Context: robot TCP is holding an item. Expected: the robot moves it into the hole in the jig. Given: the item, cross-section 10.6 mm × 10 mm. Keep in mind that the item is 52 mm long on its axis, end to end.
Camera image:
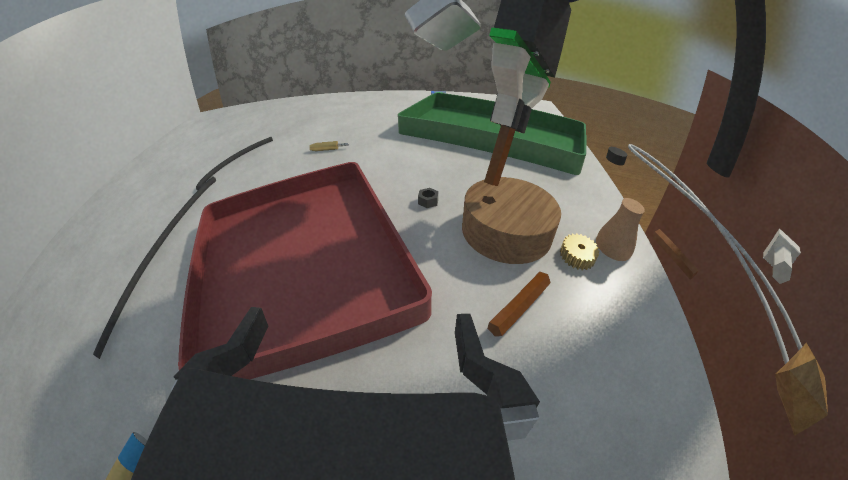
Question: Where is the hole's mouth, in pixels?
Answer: [488, 199]
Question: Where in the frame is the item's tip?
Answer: [490, 183]
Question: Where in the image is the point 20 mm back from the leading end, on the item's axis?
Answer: [499, 155]
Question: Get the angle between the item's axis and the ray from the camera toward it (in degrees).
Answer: 82.3
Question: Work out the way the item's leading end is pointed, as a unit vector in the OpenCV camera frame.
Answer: [-0.25, 0.90, 0.36]
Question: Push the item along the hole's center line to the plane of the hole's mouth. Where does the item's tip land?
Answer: [488, 199]
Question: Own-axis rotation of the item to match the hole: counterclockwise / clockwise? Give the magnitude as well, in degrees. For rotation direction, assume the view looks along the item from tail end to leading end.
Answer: Can't tell exactly from this view: probably between 23.0 deg clockwise and 5.0 deg counterclockwise. I'd look again from closer, or from another side.
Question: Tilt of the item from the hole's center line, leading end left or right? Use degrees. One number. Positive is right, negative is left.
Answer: -9.6
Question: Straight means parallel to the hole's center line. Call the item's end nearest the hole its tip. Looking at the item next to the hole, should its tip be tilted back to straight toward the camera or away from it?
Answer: Its tip should be tilted back away from the camera.
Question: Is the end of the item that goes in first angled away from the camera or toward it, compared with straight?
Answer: toward
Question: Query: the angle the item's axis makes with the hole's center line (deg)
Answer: 25.1
